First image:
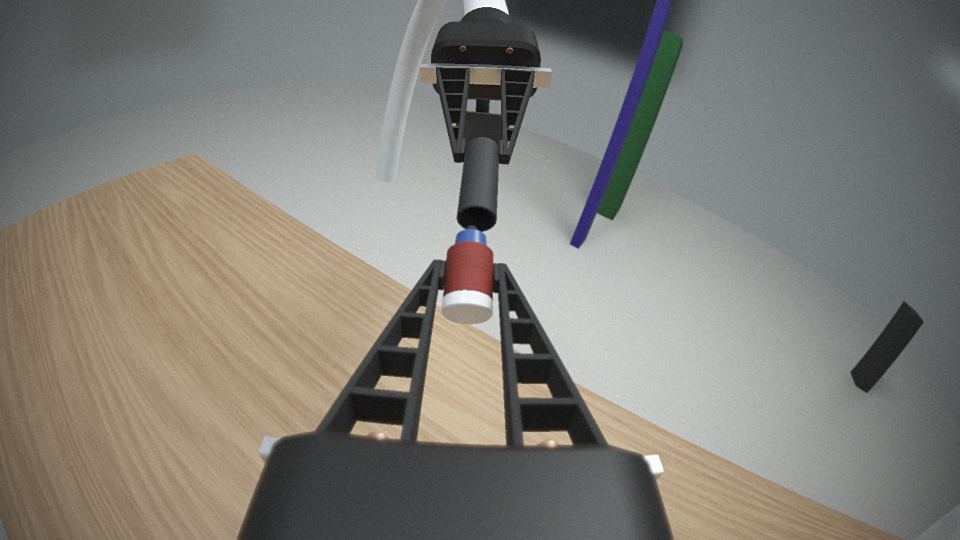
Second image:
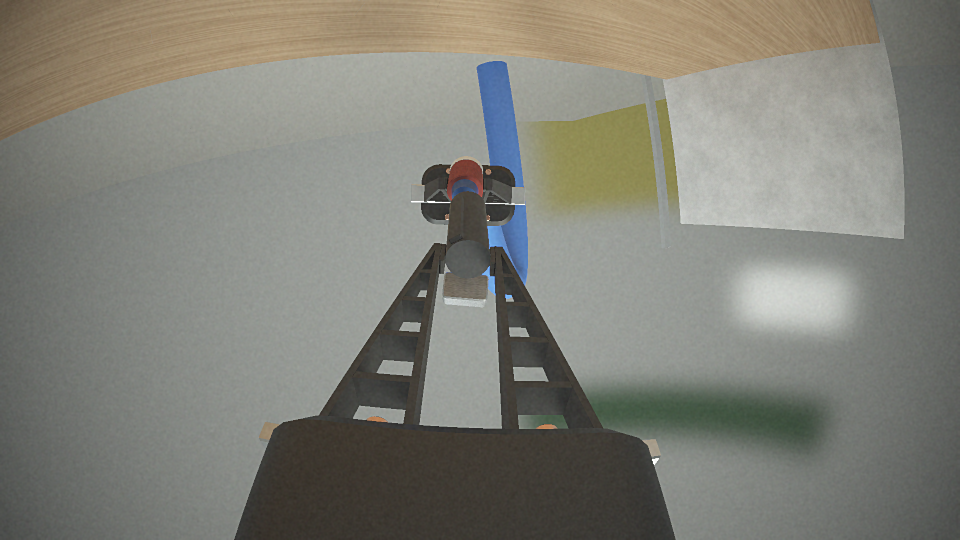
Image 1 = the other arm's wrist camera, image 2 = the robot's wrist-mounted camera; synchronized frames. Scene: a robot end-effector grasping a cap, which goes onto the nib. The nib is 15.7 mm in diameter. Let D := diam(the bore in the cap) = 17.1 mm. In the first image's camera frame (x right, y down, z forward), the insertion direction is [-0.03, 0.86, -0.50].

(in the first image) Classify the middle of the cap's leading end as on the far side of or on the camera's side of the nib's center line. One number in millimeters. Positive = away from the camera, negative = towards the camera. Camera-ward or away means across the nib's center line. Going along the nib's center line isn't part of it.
-0.2
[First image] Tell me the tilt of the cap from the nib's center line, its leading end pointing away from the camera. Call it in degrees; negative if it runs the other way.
-4
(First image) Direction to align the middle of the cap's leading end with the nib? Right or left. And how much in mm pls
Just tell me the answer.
left, 2.1 mm
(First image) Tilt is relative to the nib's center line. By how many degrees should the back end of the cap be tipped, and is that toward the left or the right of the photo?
2°, toward the left.
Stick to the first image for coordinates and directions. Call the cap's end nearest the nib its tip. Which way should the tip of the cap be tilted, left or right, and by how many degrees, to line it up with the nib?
Right, 2 degrees
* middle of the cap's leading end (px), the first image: (476, 219)
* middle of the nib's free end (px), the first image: (471, 228)
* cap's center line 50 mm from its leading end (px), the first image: (482, 153)
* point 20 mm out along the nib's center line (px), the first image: (473, 196)
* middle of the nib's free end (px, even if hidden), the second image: (464, 202)
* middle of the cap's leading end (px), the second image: (467, 207)
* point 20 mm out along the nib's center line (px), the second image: (462, 220)
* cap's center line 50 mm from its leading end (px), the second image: (467, 256)
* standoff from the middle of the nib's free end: 5.1 mm
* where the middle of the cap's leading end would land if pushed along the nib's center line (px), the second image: (467, 202)
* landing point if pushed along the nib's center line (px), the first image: (476, 228)
